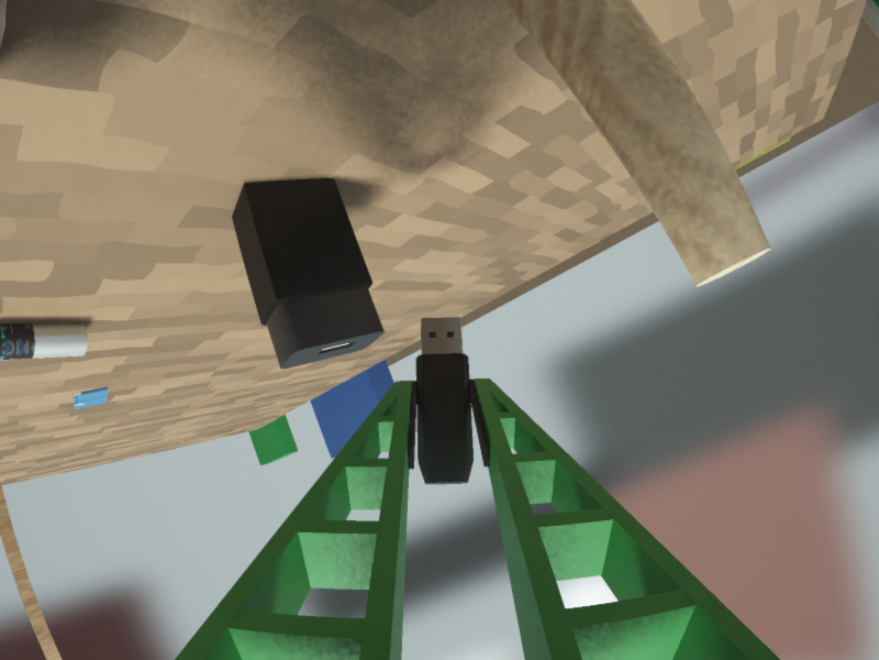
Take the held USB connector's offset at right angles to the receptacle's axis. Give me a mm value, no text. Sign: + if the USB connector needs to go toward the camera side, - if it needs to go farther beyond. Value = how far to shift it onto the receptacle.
-5.8
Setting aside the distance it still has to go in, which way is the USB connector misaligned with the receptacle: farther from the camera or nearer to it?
Nearer
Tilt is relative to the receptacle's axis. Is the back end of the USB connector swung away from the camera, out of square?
No
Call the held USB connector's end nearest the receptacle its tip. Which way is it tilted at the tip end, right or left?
right
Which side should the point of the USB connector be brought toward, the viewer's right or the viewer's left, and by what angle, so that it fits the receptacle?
The viewer's left, 20°
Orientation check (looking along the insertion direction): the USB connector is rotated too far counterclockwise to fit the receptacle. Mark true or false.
True
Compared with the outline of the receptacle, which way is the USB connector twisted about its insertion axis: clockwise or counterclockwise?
It's twisted counterclockwise.
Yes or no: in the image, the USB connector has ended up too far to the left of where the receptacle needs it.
No
